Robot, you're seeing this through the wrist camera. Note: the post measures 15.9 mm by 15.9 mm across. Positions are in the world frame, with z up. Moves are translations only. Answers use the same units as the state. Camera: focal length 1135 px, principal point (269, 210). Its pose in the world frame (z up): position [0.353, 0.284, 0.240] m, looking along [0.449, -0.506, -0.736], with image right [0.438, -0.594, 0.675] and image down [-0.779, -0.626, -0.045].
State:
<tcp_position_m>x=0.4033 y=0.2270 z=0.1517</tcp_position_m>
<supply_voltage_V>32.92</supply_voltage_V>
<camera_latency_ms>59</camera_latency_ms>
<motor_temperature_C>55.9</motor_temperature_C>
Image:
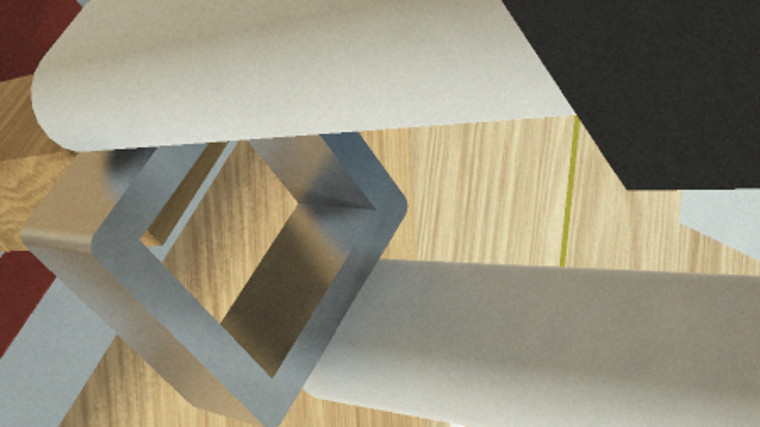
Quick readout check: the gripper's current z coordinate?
0.1517 m

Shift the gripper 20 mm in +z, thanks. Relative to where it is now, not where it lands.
x=0.0000 y=0.0000 z=0.0200

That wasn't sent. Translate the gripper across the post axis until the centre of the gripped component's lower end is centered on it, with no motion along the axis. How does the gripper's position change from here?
x=0.0074 y=0.0038 z=0.0000
